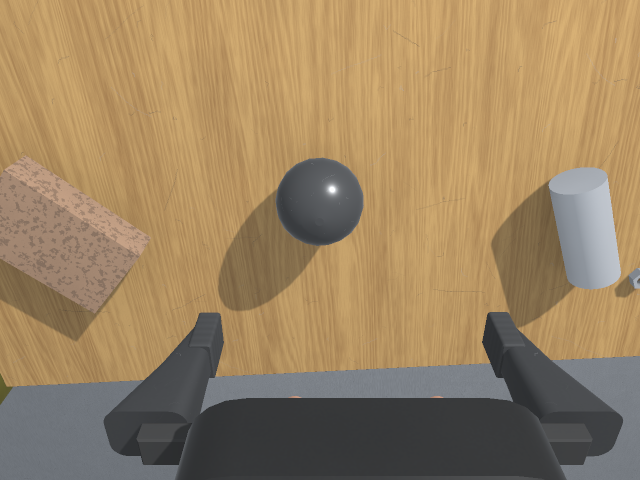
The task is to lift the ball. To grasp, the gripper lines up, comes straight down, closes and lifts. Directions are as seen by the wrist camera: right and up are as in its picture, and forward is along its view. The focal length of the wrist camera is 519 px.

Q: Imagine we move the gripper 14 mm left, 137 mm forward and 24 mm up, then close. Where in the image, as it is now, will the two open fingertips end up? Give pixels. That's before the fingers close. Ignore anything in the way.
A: (242, 250) and (390, 250)

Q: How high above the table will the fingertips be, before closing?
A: 40 mm

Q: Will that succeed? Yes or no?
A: No
